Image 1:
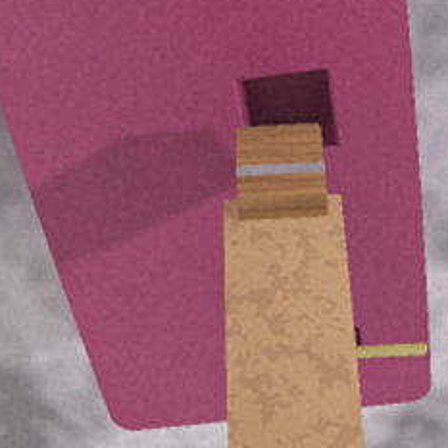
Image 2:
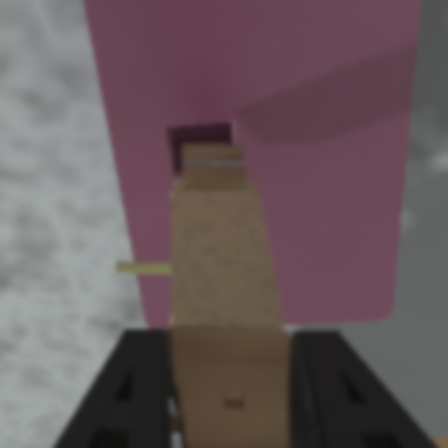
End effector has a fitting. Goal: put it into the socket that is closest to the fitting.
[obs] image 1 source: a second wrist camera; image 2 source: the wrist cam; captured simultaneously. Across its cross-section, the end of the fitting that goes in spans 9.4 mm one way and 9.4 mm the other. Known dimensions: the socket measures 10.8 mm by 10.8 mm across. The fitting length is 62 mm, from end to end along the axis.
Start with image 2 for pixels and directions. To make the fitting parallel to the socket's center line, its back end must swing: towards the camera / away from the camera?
Away

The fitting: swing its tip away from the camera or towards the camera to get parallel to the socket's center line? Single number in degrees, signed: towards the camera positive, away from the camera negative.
+17.0

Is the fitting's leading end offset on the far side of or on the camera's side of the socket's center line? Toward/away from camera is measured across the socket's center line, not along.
Camera's side

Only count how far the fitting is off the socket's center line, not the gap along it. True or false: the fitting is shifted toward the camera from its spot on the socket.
True

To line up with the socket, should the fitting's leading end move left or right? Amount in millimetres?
Left, 1.2 mm

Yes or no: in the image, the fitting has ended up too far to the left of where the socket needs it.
No

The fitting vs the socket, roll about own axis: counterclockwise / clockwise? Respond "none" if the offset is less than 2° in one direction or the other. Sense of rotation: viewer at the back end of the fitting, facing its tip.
Clockwise
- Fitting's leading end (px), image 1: (279, 151)
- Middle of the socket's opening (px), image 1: (287, 115)
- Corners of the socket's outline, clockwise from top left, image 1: (236, 82), (326, 70), (336, 147), (250, 158)
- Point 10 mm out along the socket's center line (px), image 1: (289, 158)
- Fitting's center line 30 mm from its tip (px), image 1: (292, 379)
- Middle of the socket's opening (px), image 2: (202, 150)
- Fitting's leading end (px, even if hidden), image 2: (211, 169)
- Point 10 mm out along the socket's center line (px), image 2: (205, 193)
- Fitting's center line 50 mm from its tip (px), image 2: (231, 400)
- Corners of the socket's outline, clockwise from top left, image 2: (167, 128), (232, 123), (236, 170), (174, 175)
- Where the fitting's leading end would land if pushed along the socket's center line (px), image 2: (209, 143)
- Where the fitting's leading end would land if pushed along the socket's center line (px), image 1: (278, 125)
